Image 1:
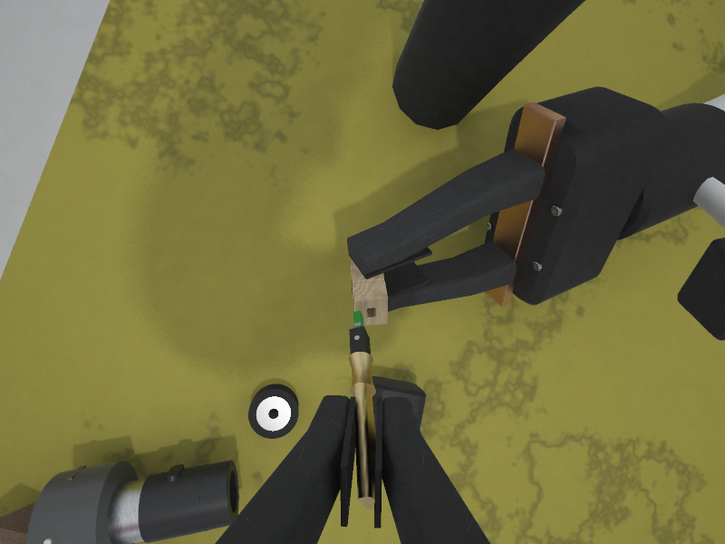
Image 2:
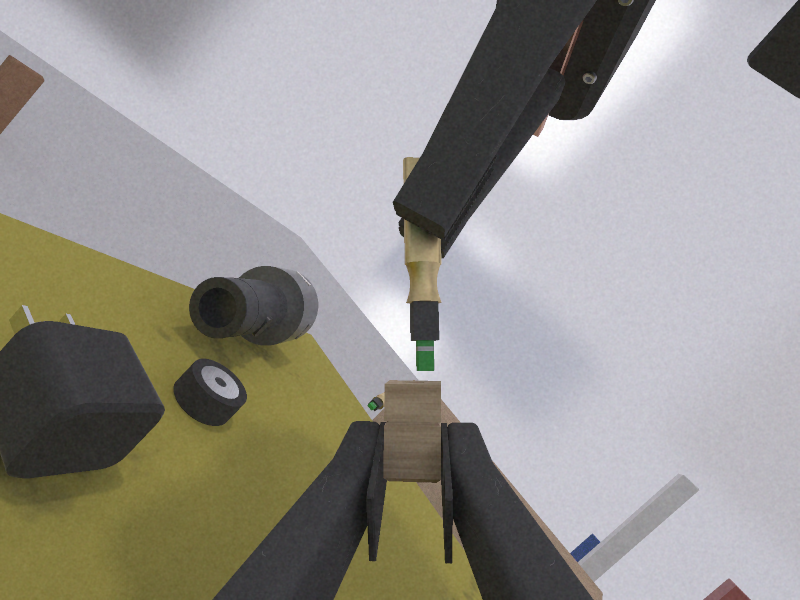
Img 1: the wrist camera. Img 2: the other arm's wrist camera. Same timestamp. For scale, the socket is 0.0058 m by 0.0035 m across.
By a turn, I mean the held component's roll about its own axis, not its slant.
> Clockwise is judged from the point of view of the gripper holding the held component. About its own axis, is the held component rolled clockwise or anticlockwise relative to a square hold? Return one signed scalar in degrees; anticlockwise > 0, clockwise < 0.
15

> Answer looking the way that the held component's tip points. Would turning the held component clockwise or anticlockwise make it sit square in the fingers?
clockwise

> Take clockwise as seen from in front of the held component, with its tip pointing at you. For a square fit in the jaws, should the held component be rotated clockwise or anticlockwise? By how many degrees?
anticlockwise, 15°

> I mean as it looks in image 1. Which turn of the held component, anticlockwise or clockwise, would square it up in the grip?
clockwise
